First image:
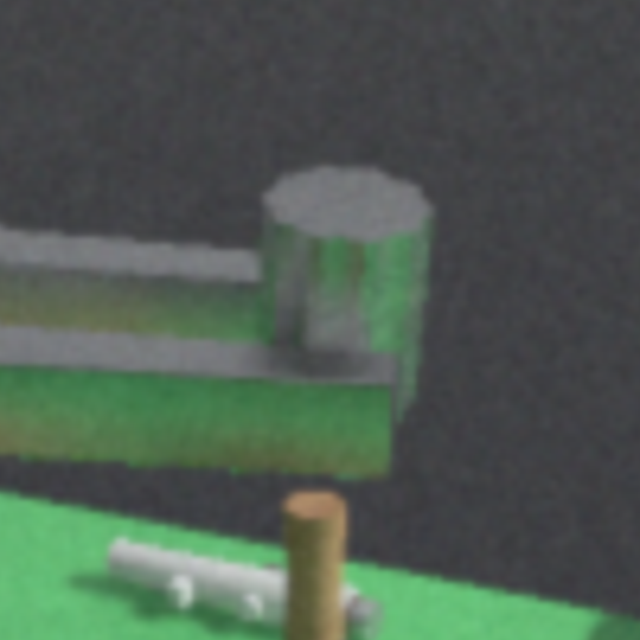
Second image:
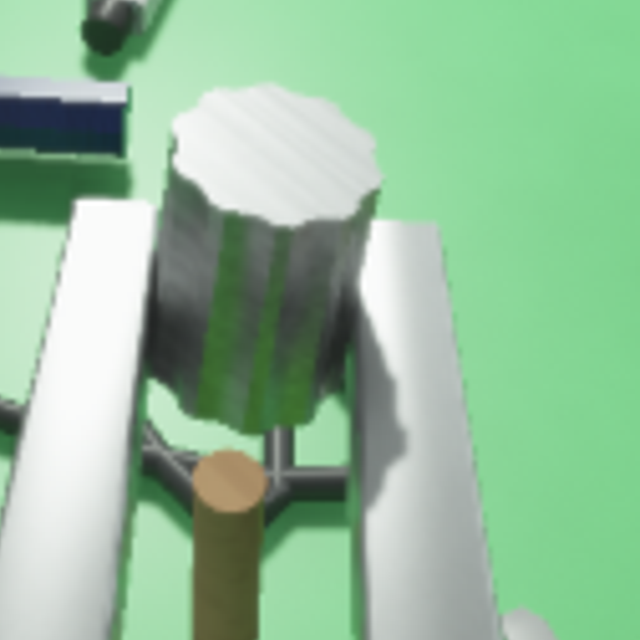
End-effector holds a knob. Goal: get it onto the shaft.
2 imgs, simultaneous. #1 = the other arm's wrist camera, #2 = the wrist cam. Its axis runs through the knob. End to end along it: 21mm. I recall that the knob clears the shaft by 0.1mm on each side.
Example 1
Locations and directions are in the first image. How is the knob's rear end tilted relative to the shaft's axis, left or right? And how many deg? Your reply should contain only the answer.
right, 3°
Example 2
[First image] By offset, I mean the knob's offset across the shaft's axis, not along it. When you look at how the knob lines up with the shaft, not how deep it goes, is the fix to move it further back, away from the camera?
Yes
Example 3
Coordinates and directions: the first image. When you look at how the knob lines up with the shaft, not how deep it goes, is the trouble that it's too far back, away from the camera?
No
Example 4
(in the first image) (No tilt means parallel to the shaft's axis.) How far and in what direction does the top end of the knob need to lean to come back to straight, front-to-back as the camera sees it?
6° away from the camera
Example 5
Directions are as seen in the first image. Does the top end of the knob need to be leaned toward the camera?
No
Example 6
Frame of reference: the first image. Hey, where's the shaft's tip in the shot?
(315, 504)
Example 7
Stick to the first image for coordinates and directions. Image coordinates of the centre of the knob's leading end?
(333, 393)
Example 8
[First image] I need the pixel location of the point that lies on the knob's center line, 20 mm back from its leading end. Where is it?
(347, 209)
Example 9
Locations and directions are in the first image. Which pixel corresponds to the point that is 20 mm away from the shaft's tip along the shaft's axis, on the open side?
(319, 322)
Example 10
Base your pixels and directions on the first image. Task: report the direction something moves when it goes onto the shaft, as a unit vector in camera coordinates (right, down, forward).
[-0.02, 0.87, 0.49]
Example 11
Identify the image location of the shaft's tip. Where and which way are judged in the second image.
(229, 479)
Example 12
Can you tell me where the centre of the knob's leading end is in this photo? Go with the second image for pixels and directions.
(242, 355)
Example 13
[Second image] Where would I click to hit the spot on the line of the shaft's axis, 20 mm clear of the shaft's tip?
(235, 306)
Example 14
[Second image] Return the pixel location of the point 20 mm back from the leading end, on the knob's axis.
(275, 157)
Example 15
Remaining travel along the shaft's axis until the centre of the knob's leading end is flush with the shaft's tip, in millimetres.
12.8 mm
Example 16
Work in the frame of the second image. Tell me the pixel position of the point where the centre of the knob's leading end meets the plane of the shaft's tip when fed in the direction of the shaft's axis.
(238, 463)
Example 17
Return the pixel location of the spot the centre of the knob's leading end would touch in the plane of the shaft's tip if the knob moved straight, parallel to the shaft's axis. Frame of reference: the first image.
(330, 509)
